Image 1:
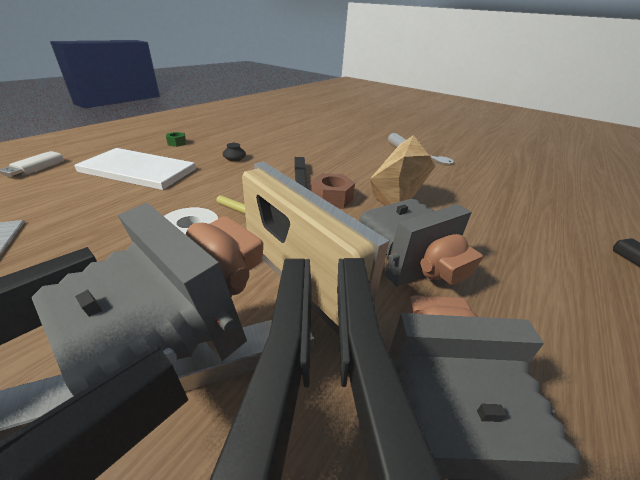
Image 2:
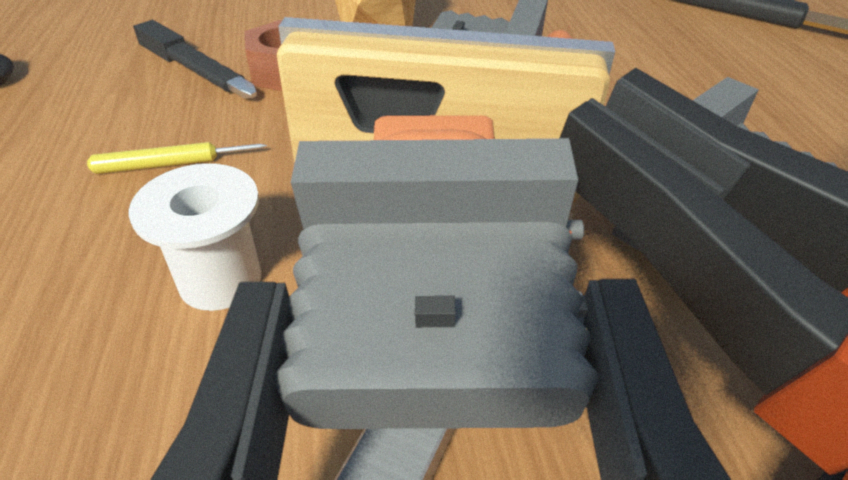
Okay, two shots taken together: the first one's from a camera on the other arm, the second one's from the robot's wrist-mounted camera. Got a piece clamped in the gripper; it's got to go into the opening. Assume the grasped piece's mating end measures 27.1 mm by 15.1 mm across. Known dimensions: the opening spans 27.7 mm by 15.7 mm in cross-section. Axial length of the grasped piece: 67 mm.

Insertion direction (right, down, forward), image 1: [0.76, -0.34, 0.55]
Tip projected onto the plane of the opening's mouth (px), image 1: [289, 224]
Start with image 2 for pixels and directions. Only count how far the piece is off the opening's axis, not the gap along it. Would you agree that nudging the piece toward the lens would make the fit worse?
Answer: Yes
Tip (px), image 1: [246, 240]
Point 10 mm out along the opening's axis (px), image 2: [383, 127]
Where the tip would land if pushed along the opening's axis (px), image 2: [442, 93]
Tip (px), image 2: [434, 139]
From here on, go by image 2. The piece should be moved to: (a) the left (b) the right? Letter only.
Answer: a
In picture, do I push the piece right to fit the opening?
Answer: No
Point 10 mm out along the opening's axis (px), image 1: [254, 227]
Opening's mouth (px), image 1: [272, 220]
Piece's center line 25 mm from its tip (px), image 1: [191, 273]
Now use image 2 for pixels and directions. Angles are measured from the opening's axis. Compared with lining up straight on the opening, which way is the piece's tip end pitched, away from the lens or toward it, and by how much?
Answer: Toward the lens, 6°
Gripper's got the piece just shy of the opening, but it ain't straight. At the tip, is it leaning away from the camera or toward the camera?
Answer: Toward
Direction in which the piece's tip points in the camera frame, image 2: [0.00, -0.78, 0.62]
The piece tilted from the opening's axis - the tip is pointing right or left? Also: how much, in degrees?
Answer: 8 degrees left
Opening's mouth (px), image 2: [389, 107]
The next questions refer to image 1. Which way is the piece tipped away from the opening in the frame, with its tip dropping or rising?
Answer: rising
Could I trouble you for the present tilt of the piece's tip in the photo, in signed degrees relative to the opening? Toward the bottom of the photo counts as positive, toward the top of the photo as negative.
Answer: -10°
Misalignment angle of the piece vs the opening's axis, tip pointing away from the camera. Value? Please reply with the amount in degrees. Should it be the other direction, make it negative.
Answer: 1
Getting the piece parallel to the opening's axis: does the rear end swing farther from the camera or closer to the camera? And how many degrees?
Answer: 1 degree farther
